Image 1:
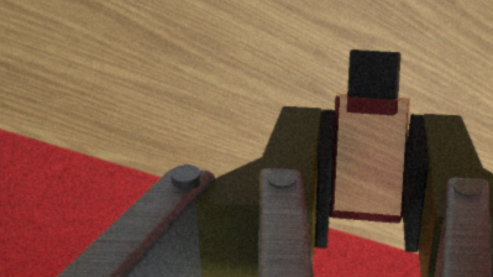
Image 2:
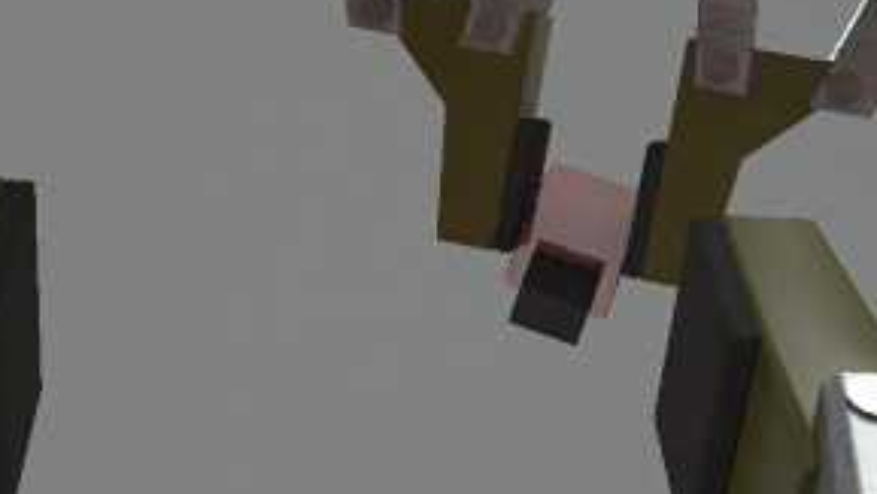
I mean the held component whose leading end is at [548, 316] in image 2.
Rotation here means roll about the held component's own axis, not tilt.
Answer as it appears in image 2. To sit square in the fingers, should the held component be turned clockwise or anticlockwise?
Anticlockwise
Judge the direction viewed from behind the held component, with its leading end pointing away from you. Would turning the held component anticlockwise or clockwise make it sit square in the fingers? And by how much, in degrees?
10° clockwise
